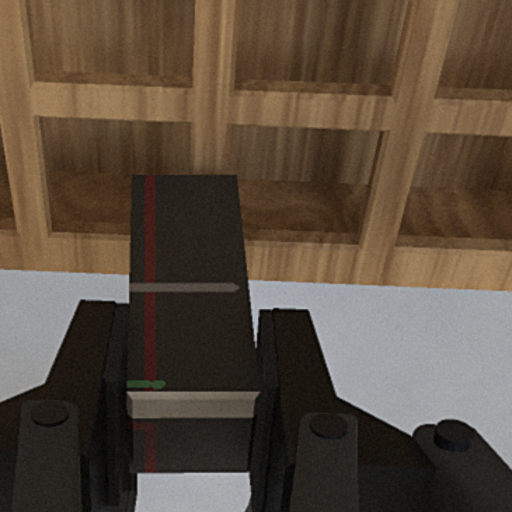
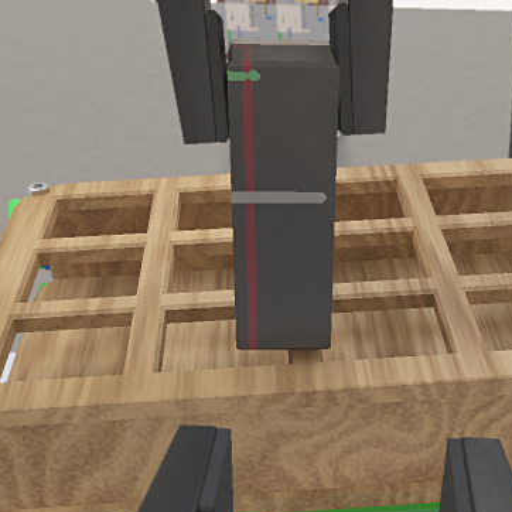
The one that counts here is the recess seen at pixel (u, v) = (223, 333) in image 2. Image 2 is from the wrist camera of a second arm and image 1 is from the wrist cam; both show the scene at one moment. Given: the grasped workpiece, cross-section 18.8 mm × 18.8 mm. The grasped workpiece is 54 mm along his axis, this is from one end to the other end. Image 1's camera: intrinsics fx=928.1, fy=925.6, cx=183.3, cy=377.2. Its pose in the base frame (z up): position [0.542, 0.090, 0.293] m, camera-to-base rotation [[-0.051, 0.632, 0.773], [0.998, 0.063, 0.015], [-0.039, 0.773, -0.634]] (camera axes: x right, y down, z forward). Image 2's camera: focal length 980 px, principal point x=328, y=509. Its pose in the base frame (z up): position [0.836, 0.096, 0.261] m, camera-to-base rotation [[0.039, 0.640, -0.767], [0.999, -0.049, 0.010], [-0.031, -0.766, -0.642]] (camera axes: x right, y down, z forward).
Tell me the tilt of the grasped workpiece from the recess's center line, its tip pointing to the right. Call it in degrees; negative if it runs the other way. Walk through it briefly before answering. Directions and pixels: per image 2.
Tip at x=282, y=330
50 mm back along its center line: x=281, y=72
If it were straight, that would be at x=264, y=77
The difference has a component of 18.3 px to the right
At about 5.7 px/mm, that's 18.3 / 5.7 = 3.2 mm
Its back end leans asin(3.2 / 50) = 4° that way, so its tip points to the left
Final answer: -4
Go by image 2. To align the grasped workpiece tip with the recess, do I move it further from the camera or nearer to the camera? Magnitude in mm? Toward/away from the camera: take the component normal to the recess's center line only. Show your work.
Image 2: tip at x=282, y=330, recess at x=223, y=333
Image 1: tip at x=183, y=214, recess at x=117, y=183
Let g be the gap along the axis, d the offset away from image 2's camera, and s the offset to the right in image 2
s ≈ 12.2 mm
In image 2 it looks -0.6 mm out along the axis: 0.87 g + 0.49 d - 0.02 s = -0.6
In image 1 it looks 3.8 mm out along the axis: 0.63 g - 0.76 d - 0.13 s = 3.8
Solving: g = 2.4 mm, d = -5.1 mm
Final answer: further, 5.1 mm
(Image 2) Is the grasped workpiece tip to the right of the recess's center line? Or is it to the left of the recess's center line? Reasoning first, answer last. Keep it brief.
Tip at x=282, y=330, recess at x=223, y=333
Gap along the axis ≈ 2.4 mm
Pushed straight in, it lands at x=282, y=340
Its miss has a component of 58.1 px to the right
Scale that way ≈ 4.77 px/mm
Offset = 58.1 / 4.77 = 12.2 mm
Final answer: right
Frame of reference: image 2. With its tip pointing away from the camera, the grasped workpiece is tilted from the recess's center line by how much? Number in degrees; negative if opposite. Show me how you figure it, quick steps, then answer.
If it were straight, the grasped workpiece would be seen about 61° from end-on
It's seen about 64° from end-on
Its back end leans 64 - 61 = 3° further from the camera, so its tip points nearer to the camera
Final answer: -3
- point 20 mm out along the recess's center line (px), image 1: x=107, y=258
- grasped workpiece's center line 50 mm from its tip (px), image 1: x=191, y=419
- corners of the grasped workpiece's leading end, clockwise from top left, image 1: x=136, y=175, x=232, y=176, x=226, y=250, x=137, y=250
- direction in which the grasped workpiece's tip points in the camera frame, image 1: [-0.02, -0.73, 0.68]
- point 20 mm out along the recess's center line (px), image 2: x=213, y=244
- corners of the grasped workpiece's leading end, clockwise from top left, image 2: x=240, y=312, x=321, y=312, x=326, y=349, x=240, y=350
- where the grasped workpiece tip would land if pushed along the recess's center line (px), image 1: x=183, y=206
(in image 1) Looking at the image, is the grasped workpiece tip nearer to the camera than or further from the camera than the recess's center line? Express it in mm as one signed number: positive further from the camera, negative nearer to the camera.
3.7
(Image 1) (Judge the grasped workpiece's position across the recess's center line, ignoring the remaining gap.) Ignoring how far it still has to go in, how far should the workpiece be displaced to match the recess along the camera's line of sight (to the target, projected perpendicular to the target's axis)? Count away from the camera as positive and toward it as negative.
-3.7 mm
